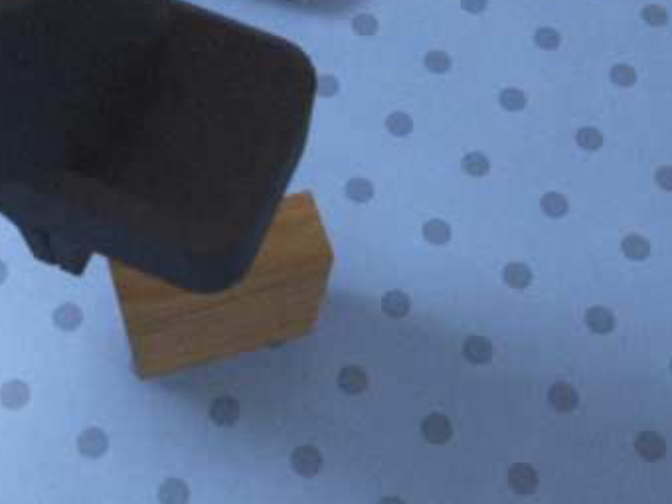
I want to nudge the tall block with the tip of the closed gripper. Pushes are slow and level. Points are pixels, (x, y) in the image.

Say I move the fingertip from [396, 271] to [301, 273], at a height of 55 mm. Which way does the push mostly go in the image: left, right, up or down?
left

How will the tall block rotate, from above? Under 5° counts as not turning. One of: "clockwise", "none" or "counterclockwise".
none
